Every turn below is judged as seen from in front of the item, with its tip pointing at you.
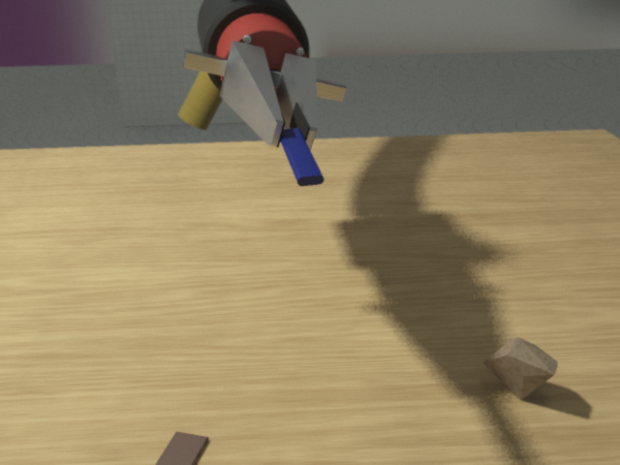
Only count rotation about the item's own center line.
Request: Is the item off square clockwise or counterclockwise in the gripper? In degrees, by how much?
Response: 17° counterclockwise
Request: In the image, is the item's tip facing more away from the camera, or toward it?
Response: toward
